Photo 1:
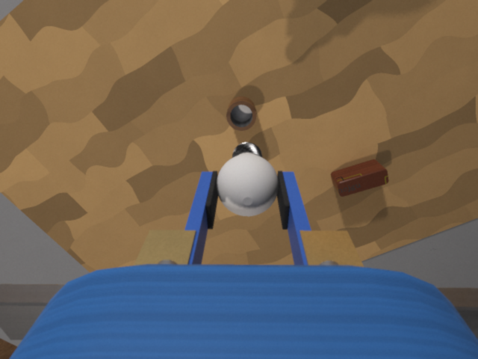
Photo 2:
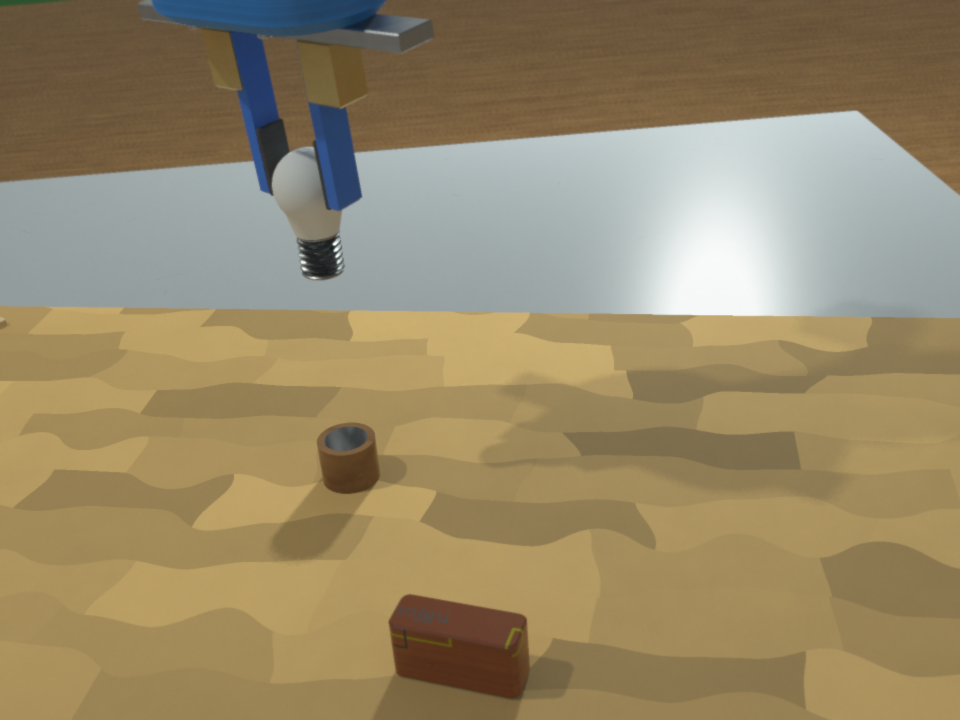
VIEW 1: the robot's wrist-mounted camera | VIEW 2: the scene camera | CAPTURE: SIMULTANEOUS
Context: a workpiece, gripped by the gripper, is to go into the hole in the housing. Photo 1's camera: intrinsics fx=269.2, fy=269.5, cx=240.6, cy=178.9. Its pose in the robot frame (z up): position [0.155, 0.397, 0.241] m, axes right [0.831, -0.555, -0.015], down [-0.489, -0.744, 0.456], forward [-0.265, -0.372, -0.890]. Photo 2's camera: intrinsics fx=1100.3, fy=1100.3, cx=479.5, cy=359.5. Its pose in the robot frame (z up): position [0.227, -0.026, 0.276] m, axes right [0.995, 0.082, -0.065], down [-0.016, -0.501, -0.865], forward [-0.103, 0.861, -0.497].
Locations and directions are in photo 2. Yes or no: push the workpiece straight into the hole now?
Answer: No. Move the workpiece 0.11 cm to the left and 0.48 cm further from the camera. Then slide it straight in.
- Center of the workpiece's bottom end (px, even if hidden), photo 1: (247, 155)
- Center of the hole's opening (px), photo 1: (241, 116)
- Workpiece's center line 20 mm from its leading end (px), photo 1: (247, 170)
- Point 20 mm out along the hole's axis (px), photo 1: (241, 122)
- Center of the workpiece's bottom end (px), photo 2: (323, 271)
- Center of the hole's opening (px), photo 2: (345, 438)
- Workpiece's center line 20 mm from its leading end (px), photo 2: (316, 223)
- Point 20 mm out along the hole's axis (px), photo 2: (339, 398)
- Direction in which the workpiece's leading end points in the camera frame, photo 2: [0.07, 0.87, 0.50]
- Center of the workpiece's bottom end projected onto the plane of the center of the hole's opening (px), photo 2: (349, 444)
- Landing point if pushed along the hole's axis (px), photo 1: (246, 119)
